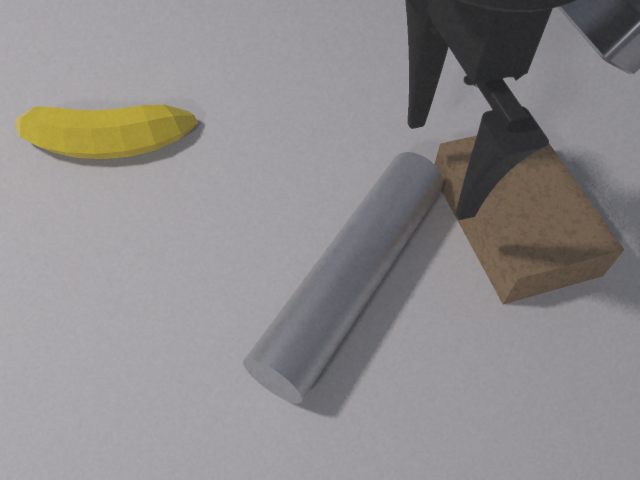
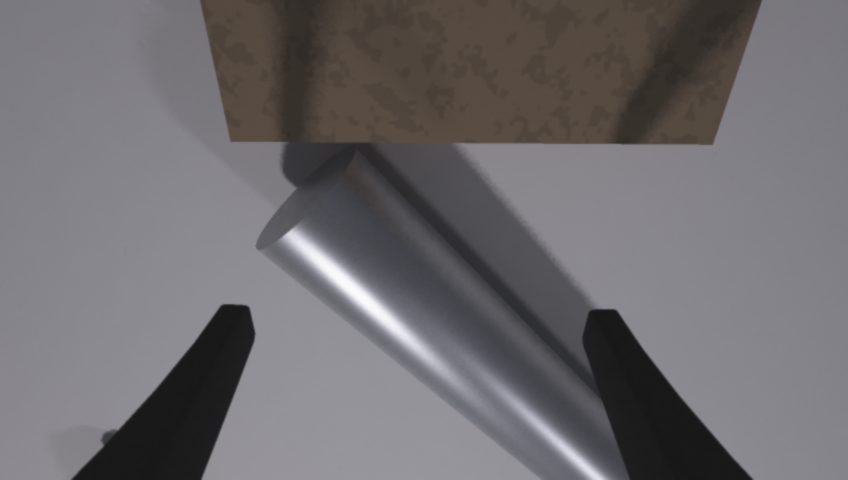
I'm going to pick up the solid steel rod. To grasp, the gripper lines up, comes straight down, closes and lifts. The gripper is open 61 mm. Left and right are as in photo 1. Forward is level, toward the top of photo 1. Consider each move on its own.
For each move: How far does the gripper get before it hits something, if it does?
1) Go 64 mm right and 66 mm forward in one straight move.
All the way
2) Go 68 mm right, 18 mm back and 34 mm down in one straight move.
About 65 mm
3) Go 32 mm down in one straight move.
About 23 mm
